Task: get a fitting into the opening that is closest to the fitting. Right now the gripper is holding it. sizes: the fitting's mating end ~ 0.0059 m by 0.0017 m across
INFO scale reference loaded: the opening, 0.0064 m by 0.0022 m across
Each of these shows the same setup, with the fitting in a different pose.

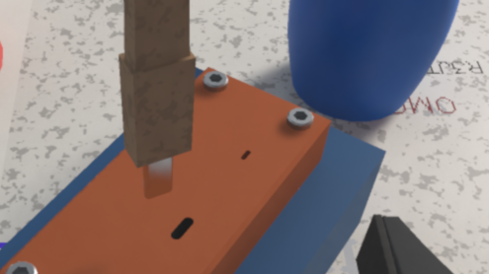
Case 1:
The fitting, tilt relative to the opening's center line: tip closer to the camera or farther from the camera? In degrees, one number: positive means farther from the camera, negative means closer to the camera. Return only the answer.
-1
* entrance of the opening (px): (182, 228)
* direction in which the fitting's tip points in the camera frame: [-0.03, 0.59, 0.81]

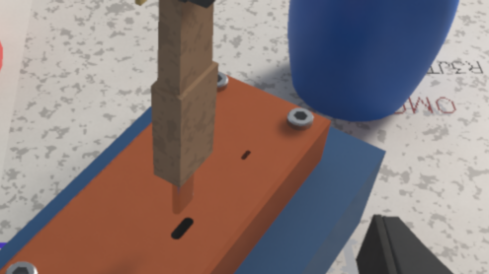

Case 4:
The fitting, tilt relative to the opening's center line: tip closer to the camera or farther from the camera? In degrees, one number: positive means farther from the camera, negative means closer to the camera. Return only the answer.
0
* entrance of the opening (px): (182, 228)
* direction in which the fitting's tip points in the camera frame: [-0.02, 0.57, 0.82]

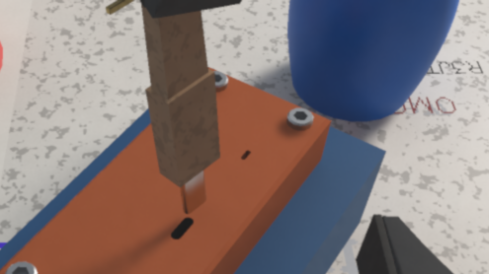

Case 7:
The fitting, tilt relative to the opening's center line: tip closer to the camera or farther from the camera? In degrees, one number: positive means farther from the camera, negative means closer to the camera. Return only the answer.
-1
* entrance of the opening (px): (182, 228)
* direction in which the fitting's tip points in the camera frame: [0.09, 0.59, 0.80]

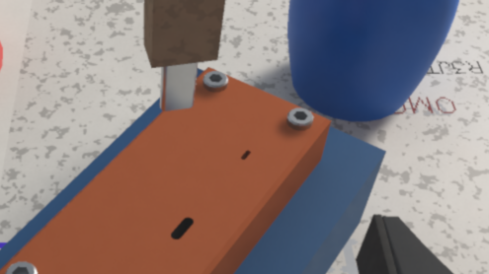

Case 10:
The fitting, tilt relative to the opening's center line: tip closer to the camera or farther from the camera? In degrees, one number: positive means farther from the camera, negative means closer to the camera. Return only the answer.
3
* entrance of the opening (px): (182, 228)
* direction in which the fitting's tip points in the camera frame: [-0.06, 0.53, 0.84]

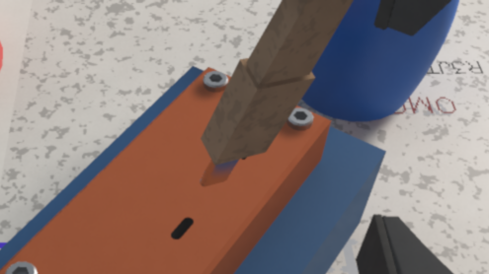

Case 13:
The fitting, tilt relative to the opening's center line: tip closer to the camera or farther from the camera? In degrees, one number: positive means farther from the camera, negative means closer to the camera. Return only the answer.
9
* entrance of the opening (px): (182, 228)
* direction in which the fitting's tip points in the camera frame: [-0.27, 0.42, 0.87]
